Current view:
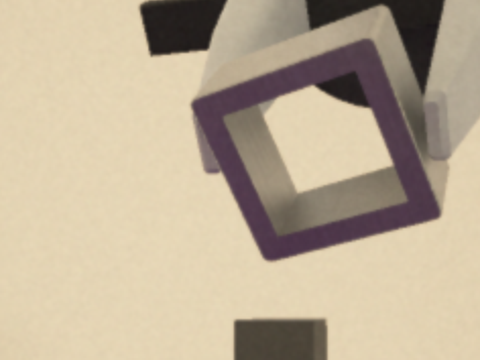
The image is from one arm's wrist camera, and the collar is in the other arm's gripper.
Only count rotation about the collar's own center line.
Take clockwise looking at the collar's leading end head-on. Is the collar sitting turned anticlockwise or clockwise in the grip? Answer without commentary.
anticlockwise

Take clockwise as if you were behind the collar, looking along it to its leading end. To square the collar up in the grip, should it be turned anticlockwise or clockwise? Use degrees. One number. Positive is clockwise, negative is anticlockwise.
-14
